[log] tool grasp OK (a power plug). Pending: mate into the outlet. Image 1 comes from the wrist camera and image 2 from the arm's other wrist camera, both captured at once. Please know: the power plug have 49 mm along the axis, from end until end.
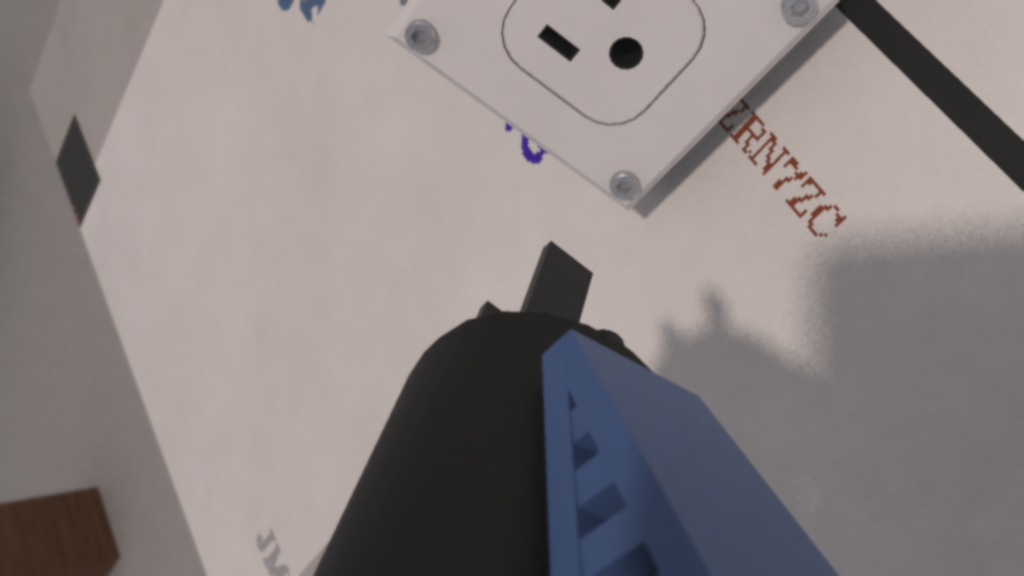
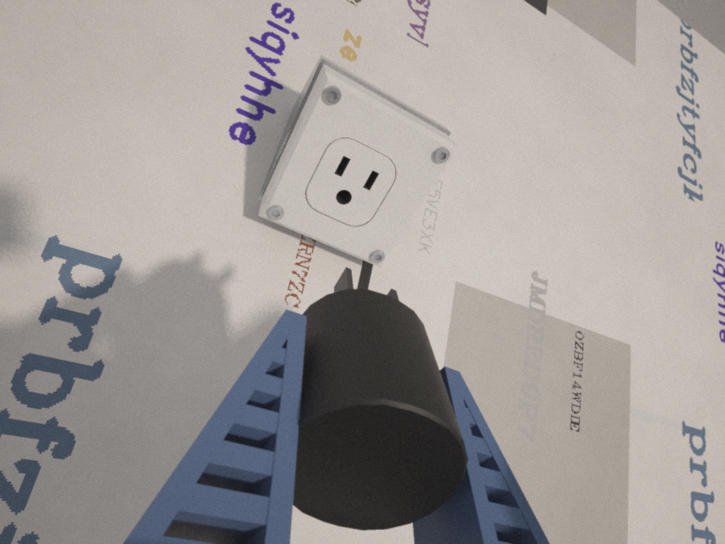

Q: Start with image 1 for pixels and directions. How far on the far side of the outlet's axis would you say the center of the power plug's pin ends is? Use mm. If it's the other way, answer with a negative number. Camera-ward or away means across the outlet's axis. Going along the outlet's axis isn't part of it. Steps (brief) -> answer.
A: Image 1: tip at (568,313), outlet at (601,34)
Image 2: tip at (355,304), outlet at (350,184)
Let g be the gap along the axis, d the offset away from image 1's camera, and s the offset to the right in image 1
s ≈ 1.8 mm
In image 1 it looks 32.4 mm out along the axis: 0.36 g + 0.93 d - 0.01 s = 32.4
In image 2 it looks 28.8 mm out along the axis: 0.37 g - 0.16 d + 0.92 s = 28.8
Solving: g = 75.8 mm, d = 5.5 mm
=> 5.5
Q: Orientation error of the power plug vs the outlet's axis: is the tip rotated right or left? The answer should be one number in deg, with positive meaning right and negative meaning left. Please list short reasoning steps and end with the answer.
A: Tip at (568,313)
30 mm back along its center line: (509,512)
If it were straight, that would be at (538,511)
The difference has a component of 28.9 px left
At about 10.65 px/mm, that's 28.9 / 10.65 = 2.7 mm
Its tail end leans asin(2.7 / 30) = 5° that way, so its tip points right
=> 5
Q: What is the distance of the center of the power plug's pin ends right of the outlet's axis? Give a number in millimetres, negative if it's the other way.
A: 1.8
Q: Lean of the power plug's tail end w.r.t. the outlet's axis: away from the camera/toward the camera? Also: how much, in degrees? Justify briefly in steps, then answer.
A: If it were straight, the power plug would be seen about 39° from end-on
It's seen about 41° from end-on
Its tail end leans 41 - 39 = 2° away from the camera, so its tip points toward the camera
=> Away, 2°
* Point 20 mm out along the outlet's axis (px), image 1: (593,78)
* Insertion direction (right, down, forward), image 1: [0.14, -0.59, 0.79]
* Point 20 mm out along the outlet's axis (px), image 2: (355,205)
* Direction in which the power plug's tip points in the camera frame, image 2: [-0.07, -0.45, 0.89]
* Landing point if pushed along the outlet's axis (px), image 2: (337,189)
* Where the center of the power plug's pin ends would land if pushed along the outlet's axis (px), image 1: (606,62)
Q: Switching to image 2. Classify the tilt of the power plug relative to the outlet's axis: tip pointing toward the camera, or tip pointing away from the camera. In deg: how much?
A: Away, 5°
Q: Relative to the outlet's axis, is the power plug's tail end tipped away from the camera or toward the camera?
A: Toward
